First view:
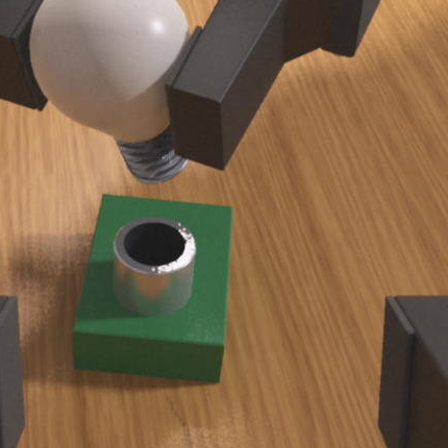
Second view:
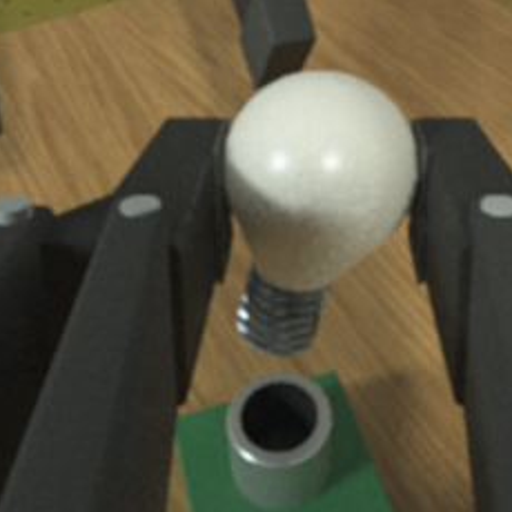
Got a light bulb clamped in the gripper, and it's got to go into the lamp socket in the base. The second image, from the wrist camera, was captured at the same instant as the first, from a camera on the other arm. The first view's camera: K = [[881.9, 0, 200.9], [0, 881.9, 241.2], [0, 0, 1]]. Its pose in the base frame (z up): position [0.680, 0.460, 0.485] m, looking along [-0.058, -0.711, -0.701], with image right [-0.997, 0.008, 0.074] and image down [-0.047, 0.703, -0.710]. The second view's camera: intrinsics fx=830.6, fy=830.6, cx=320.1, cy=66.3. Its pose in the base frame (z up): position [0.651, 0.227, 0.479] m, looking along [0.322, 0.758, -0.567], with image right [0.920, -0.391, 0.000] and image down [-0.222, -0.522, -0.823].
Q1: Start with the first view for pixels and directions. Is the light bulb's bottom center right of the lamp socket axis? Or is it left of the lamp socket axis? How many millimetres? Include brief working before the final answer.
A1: Bottom at (159, 161), lamp socket at (154, 243)
Gap along the axis ≈ 24.8 mm
Pushed straight in, it lands at (155, 242)
Its miss has a component of 0.6 px right
Scale that way ≈ 4.26 px/mm
Offset = 0.6 / 4.26 = 0.1 mm
So: right, 0.1 mm
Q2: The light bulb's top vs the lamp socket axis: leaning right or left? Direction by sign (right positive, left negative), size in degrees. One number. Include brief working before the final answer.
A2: Bottom at (159, 161)
30 mm back along its center line: (114, 57)
If it were straight, that would be at (166, 40)
The difference has a component of 50.4 px left
At about 5.26 px/mm, that's 50.4 / 5.26 = 9.6 mm
Its top leans asin(9.6 / 30) = 19° that way, so its bottom points right
So: -19
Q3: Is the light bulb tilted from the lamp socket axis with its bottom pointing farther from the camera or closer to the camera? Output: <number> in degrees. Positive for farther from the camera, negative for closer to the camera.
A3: +8
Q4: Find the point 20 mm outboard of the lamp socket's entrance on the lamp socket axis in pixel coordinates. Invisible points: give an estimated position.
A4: (158, 179)
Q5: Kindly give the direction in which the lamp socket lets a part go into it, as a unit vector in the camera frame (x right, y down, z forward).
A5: [-0.07, 0.71, 0.70]
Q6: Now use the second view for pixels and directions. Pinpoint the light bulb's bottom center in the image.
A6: (274, 331)
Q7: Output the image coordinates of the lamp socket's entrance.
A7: (279, 415)
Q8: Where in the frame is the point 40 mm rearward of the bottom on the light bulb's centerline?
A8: (333, 120)
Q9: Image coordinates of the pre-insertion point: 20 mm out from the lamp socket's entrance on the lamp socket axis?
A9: (275, 347)
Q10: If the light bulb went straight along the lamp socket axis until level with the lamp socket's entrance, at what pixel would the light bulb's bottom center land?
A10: (279, 417)
